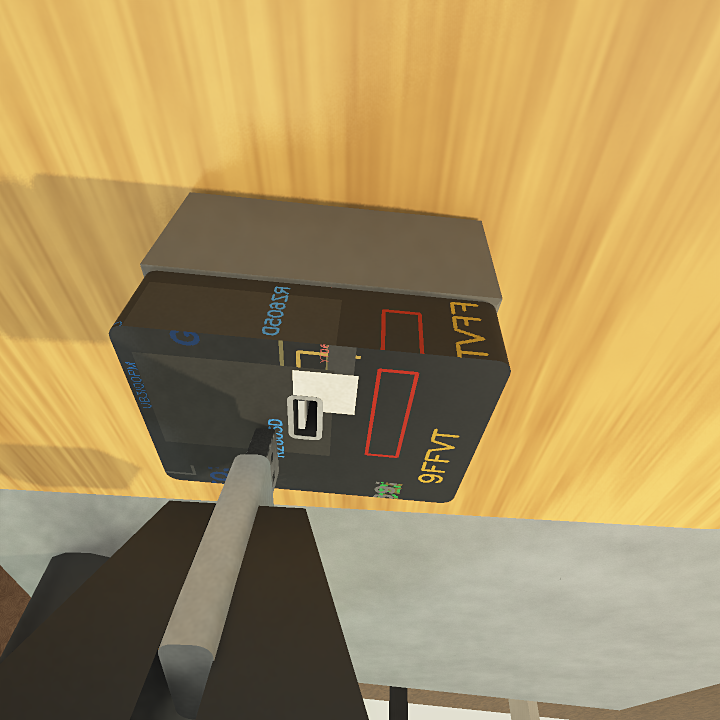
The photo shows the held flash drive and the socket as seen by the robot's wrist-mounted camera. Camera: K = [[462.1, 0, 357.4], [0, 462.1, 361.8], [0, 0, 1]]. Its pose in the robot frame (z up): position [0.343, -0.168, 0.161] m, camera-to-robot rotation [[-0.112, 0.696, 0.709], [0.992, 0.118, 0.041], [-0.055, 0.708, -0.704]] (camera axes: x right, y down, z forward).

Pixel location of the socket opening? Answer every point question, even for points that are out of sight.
(305, 418)
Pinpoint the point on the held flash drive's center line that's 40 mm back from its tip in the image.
(213, 622)
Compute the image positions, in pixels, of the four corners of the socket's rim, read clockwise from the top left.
(292, 398), (317, 400), (316, 437), (294, 435)
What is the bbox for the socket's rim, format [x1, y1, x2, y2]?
[292, 398, 317, 437]
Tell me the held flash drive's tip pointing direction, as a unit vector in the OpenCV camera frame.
[0.03, -0.47, 0.88]
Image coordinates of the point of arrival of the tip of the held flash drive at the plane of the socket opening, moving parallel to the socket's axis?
(269, 443)
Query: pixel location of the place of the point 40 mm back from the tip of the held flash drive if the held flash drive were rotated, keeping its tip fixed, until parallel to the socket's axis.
(220, 656)
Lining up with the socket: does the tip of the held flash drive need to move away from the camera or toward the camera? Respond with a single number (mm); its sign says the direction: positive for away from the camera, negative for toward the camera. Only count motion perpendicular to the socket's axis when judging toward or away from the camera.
-11.3
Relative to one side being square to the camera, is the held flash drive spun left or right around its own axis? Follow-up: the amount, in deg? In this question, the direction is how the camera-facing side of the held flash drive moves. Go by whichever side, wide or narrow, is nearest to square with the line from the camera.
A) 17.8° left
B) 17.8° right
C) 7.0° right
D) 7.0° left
A
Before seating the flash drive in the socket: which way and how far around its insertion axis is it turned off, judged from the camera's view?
counterclockwise 4.0°
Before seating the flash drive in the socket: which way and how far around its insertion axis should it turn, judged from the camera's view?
clockwise 4.0°
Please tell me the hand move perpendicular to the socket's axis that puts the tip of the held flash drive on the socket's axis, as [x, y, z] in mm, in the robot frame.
[-10.5, 7.9, 0.0]
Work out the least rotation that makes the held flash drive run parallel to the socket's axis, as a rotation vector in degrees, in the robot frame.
[-1, 17, 0]
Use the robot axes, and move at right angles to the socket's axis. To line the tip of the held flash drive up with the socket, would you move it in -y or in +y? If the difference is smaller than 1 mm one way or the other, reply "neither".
+y
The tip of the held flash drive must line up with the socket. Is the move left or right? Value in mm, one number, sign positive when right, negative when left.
6.6
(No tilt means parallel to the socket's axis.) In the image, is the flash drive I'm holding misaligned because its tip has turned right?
Yes
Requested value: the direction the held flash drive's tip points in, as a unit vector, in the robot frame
[0.30, 0.01, -0.96]
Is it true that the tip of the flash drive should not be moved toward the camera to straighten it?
No
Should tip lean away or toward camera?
toward
